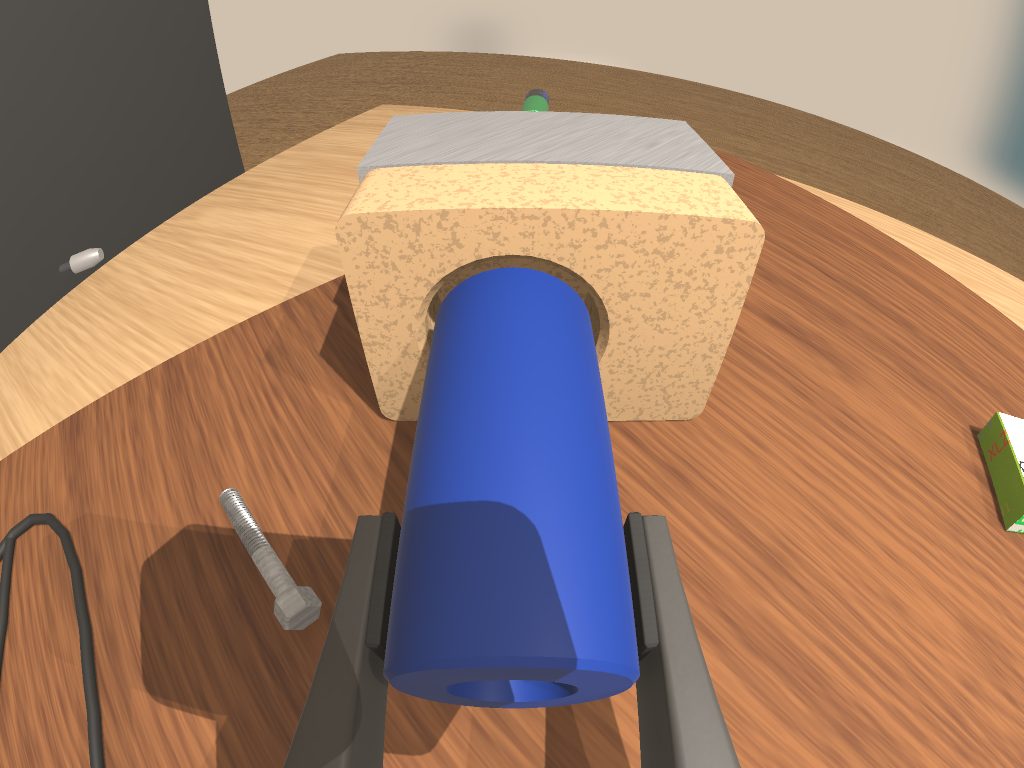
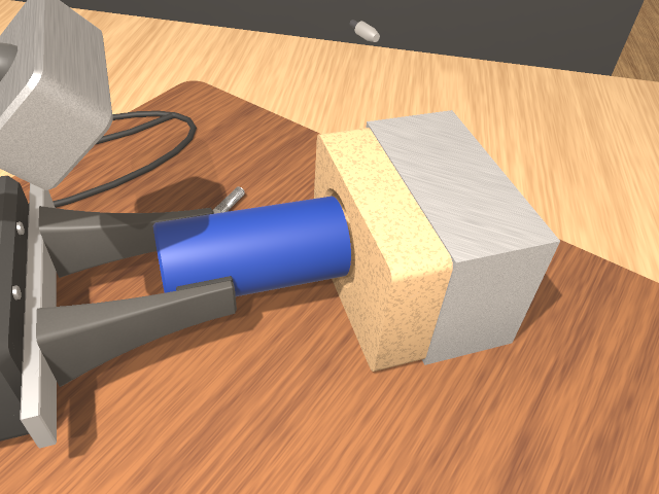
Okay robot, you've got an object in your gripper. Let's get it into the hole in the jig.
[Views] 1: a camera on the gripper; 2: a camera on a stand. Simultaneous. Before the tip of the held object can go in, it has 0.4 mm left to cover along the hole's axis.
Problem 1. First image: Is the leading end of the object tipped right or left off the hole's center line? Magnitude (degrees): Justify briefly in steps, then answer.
Leading end at (513, 333)
50 mm back along its center line: (512, 528)
If it were straight, that would be at (513, 531)
The difference has a component of 1.2 px left
At about 6.01 px/mm, that's 1.2 / 6.01 = 0.2 mm
Its tail end leans asin(0.2 / 50) = 0° that way
Final answer: 0°
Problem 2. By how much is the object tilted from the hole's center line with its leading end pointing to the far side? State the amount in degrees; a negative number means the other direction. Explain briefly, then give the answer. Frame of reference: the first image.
If it were straight, the object would be seen about 41° from end-on
It's seen about 40° from end-on
Its tail end leans 41 - 40 = 1° to the near side, so its leading end points to the far side
Final answer: 1
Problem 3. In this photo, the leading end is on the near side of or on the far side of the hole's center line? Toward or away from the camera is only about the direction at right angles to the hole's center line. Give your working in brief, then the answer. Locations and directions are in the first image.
The first image: leading end at (513, 333), hole at (512, 337)
The second image: leading end at (337, 236), hole at (337, 238)
Let g be the gap along the axis, d the offset away from the first image's camera, and s the offset to the right in the first image
s ≈ 0.1 mm
In the first image it looks -0.9 mm out along the axis: 0.66 g + 0.75 d = -0.9
In the second image it looks 0.1 mm out along the axis: 0.96 g + 0.2 d - 0.19 s = 0.1
Solving: g = 0.5 mm, d = -1.6 mm
Final answer: Near side
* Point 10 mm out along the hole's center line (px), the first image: (512, 367)
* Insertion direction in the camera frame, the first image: [0.00, -0.72, 0.69]
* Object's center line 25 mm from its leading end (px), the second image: (283, 245)
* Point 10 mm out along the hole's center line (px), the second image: (316, 242)
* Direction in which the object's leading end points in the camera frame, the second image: [0.95, -0.17, 0.26]
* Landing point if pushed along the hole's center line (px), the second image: (338, 236)
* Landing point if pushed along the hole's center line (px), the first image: (513, 332)
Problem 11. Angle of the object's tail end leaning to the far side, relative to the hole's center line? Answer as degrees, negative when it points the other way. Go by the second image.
0
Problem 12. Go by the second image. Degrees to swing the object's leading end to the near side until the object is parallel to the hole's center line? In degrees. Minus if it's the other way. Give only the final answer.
0
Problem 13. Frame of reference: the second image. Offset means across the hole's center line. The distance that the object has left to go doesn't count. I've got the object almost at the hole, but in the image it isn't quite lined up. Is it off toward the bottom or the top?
top
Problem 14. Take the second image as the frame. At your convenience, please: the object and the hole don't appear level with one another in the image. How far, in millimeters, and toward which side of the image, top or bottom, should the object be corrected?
Toward the bottom, 1.1 mm
